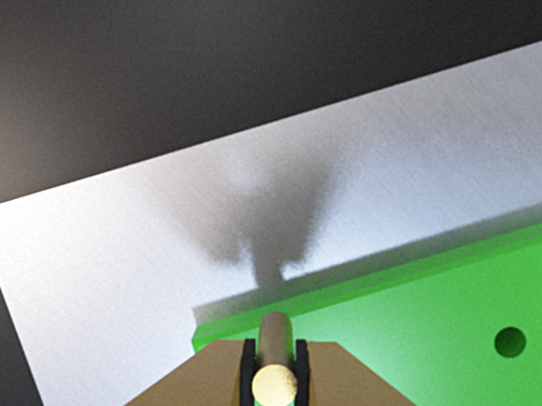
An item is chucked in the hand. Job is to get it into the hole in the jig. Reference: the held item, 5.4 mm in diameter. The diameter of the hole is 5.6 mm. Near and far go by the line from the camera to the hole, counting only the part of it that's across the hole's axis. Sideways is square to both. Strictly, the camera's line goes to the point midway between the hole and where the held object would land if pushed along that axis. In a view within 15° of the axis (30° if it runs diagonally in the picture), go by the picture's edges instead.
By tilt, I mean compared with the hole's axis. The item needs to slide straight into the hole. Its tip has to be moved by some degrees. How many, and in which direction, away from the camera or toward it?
1.8 degrees, toward the camera.
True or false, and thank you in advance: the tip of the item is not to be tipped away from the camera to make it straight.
True
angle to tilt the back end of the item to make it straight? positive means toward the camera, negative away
-1.8°
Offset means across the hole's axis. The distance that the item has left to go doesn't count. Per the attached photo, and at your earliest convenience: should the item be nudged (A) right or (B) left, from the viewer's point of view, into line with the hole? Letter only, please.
A
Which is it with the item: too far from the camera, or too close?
Too close to the camera, 23 mm.
